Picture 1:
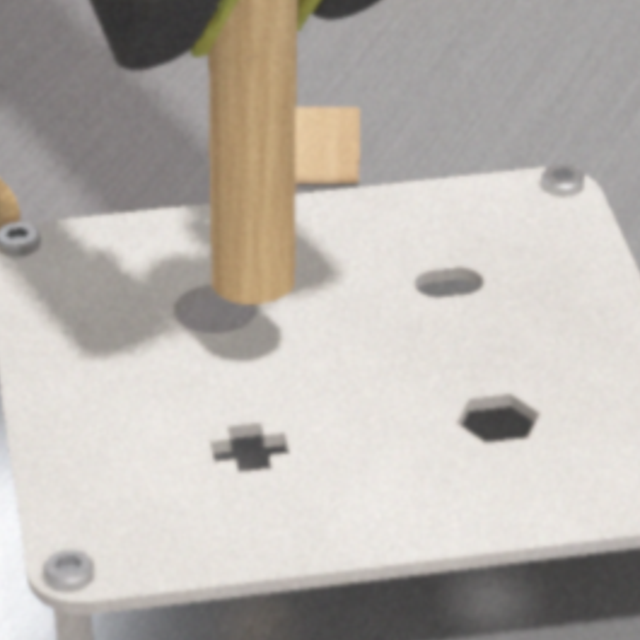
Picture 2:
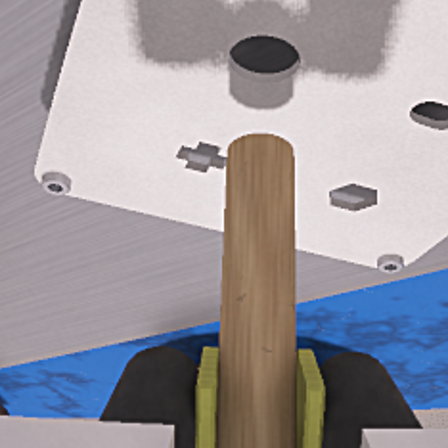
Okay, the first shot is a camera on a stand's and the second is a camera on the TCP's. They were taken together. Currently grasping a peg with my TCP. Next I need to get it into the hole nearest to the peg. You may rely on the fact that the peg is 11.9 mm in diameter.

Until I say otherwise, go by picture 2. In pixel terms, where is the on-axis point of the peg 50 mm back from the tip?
(256, 433)
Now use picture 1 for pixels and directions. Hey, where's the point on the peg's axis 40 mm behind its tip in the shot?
(252, 29)
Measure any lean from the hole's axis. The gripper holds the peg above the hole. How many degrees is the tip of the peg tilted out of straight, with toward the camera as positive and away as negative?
+2°
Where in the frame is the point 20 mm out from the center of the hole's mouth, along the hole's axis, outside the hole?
(210, 194)
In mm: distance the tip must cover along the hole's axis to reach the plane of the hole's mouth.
12 mm
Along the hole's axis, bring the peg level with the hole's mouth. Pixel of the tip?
(255, 347)
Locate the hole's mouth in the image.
(215, 308)
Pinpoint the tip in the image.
(253, 281)
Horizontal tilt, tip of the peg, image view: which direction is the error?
Left
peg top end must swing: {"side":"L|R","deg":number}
{"side":"L","deg":2}
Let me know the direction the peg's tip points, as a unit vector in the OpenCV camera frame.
[0.01, 0.81, 0.59]
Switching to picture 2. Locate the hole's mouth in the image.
(264, 60)
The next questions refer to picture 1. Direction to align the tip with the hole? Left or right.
Left
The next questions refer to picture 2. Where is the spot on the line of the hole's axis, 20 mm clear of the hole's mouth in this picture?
(258, 154)
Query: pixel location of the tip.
(260, 153)
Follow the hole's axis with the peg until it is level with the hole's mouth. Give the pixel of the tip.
(263, 101)
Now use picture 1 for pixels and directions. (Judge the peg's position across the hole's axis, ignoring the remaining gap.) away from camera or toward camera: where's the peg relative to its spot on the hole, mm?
toward camera, 10 mm
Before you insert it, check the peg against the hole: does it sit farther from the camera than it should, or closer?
Closer
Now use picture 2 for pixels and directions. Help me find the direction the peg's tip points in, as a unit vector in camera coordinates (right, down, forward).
[0.02, -0.89, 0.46]
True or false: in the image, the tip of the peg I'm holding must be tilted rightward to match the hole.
True
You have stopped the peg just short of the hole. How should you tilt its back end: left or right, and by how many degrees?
Left, 2°
